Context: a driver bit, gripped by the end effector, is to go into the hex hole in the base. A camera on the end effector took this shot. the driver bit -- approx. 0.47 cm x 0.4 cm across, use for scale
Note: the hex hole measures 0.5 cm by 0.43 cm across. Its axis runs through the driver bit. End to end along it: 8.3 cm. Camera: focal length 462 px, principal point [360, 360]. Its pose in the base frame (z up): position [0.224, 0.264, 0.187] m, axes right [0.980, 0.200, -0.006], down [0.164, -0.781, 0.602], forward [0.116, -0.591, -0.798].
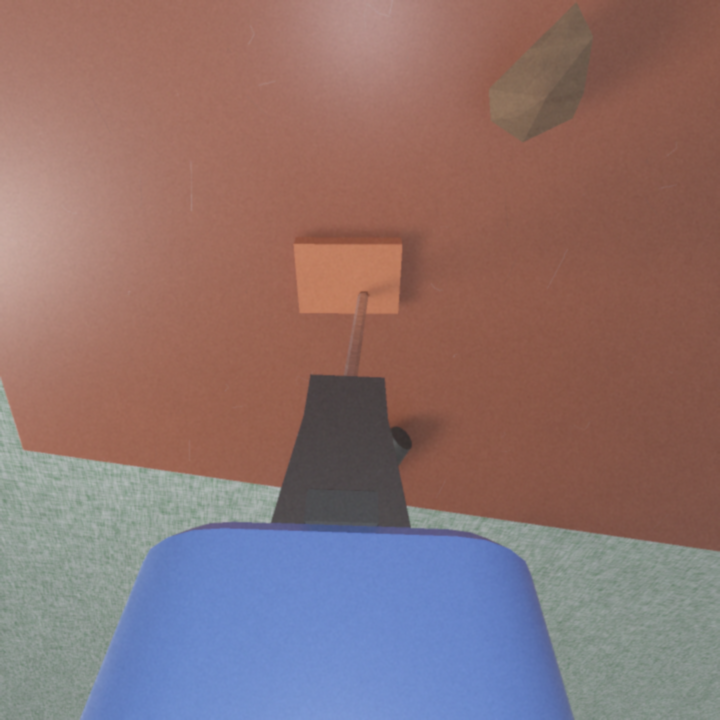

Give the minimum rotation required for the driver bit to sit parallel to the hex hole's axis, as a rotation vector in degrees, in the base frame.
[0, 4, 0]

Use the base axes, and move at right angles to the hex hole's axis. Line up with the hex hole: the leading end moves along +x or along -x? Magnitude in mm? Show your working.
Move right ≈ 0.4 mm, along [0.98, 0.20, 0.00]
Move to the far side ≈ 0.6 mm, along [0.20, -0.98, 0.00]
x: 0.4 × 0.98 + 0.6 × 0.2 = 0.5 mm
Answer: 0.5 mm +x

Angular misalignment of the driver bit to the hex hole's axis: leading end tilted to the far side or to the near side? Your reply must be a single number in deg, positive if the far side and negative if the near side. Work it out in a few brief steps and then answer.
If it were straight, the driver bit would be seen about 29° from end-on
It's seen about 29° from end-on
Its tail end leans 29 - 29 = 0°
Answer: 0

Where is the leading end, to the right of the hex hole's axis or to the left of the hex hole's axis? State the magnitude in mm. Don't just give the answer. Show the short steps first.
Leading end at [363, 296], hex hole at [364, 295]
Gap along the axis ≈ 2.0 mm
Pushed straight in, it lands at [363, 294]
Its miss has a component of 1.0 px left
Scale that way ≈ 2.27 px/mm
Offset = 1.0 / 2.27 = 0.4 mm
Answer: 0.4 mm left

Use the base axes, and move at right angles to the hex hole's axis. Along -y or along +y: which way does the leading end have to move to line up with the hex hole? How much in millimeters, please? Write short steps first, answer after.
Move right ≈ 0.4 mm, along [0.98, 0.20, 0.00]
Move to the far side ≈ 0.6 mm, along [0.20, -0.98, 0.00]
y: 0.4 × 0.2 + 0.6 × -0.98 = -0.5 mm
Answer: 0.5 mm -y

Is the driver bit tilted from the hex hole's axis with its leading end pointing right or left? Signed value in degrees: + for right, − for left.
4

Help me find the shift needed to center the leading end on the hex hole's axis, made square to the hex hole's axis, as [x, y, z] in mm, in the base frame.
[0.6, -0.5, 0.0]

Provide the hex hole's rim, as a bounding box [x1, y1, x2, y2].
[358, 291, 369, 300]

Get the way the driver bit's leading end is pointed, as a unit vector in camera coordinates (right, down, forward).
[0.08, -0.59, 0.81]

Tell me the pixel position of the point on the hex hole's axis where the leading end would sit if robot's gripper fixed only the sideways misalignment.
[364, 298]
